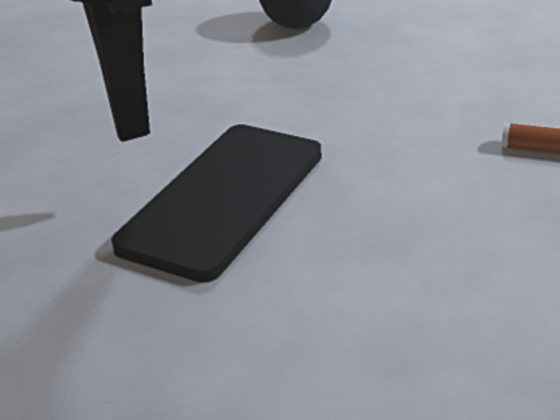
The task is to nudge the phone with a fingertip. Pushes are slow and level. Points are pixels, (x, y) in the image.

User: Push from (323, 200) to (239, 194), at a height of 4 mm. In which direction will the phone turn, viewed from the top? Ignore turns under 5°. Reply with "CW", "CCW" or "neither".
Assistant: neither

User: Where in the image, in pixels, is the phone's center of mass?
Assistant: (224, 194)

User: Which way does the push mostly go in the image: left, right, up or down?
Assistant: left
